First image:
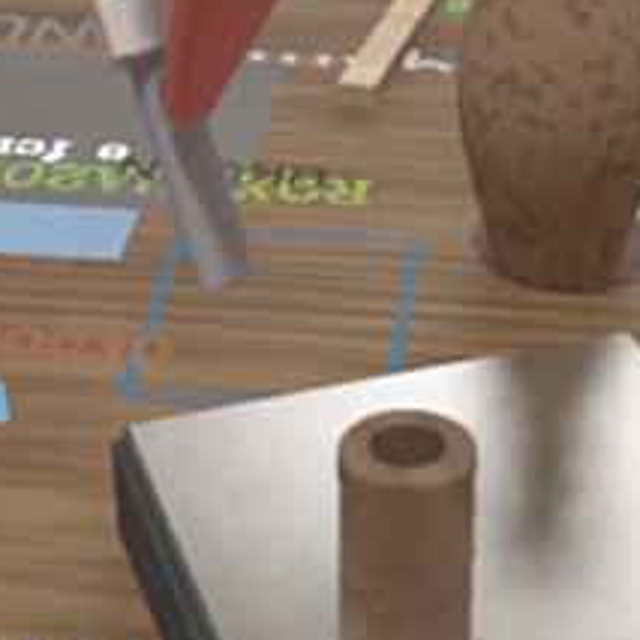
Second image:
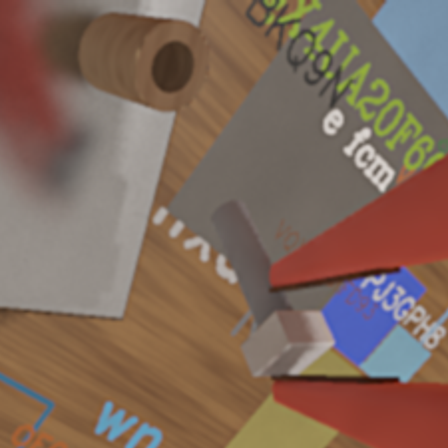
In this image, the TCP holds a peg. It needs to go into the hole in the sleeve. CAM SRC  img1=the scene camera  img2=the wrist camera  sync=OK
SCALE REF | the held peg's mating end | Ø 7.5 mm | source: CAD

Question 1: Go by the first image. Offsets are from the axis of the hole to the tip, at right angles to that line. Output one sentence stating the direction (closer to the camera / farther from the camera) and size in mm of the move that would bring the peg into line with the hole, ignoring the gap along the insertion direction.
Move it 18.4 mm closer to the camera.
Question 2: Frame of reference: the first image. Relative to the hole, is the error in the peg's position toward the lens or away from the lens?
Away from the lens
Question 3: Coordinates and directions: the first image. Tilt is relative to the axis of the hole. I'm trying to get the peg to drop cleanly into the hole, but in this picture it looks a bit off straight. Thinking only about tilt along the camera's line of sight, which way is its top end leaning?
Away from the camera
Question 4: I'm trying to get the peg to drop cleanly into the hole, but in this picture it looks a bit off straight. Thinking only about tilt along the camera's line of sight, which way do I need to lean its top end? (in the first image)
Toward the camera
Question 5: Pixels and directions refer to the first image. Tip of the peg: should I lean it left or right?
Left.
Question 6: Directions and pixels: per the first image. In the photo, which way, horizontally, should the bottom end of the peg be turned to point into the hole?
Left
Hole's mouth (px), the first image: (407, 445)
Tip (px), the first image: (227, 282)
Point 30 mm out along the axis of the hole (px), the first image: (410, 226)
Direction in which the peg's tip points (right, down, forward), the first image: [0.30, 0.95, 0.01]
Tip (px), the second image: (228, 212)
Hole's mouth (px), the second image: (172, 67)
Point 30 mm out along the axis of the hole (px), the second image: (246, 84)
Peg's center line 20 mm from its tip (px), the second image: (262, 288)
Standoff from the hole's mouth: 12.2 mm
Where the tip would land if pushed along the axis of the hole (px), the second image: (202, 198)
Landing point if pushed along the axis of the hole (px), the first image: (230, 365)
